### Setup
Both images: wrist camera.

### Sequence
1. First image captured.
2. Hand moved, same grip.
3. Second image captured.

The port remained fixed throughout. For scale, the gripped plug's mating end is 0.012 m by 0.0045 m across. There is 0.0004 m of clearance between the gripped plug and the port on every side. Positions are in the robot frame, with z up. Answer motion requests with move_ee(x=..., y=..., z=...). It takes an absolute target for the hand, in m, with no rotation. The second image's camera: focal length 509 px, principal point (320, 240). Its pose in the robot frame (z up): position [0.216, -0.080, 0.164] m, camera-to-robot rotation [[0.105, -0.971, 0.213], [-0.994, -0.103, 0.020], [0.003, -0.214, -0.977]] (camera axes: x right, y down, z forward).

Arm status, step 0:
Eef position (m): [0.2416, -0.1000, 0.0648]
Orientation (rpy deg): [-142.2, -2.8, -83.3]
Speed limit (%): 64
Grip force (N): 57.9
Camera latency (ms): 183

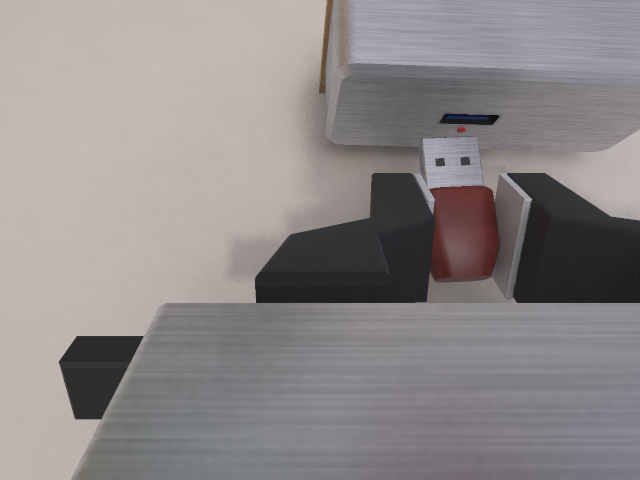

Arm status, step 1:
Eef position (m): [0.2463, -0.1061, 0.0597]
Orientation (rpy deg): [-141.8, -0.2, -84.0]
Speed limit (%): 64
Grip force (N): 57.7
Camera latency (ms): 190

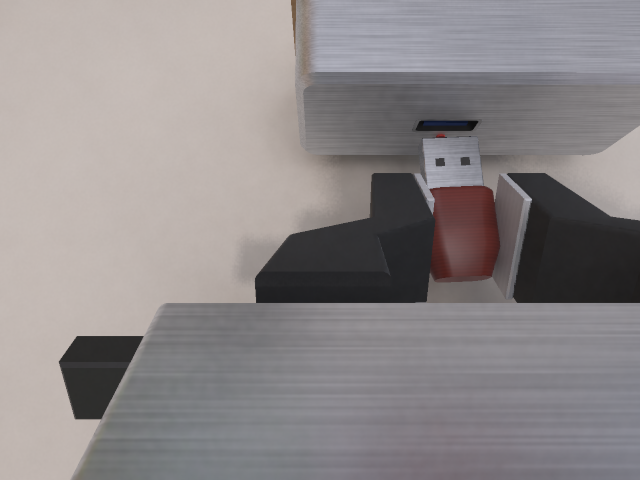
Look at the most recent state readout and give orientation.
[-141.8, -0.2, -84.0]
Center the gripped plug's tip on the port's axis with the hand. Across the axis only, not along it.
move_ee(x=0.2463, y=-0.1061, z=0.0597)
